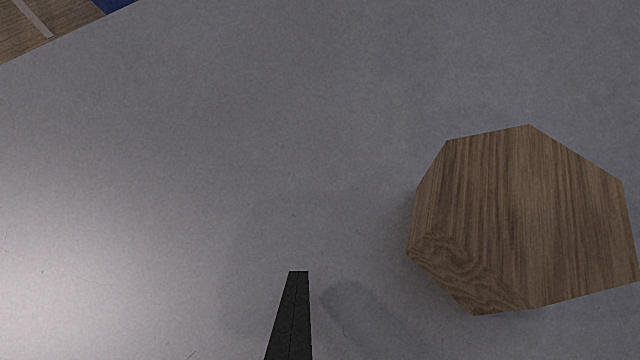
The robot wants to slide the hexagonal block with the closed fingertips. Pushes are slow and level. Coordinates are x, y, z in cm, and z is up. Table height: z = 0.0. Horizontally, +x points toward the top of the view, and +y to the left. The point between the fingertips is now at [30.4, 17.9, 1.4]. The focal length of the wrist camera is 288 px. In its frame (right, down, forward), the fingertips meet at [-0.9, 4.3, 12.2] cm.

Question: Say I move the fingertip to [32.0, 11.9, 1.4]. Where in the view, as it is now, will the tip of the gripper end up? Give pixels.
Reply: [435, 242]

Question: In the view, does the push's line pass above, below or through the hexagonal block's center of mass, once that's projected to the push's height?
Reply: Through it

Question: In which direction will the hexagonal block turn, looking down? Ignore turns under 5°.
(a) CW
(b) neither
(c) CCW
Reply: b

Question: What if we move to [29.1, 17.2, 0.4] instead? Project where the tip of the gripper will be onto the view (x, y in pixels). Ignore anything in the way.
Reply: [316, 314]
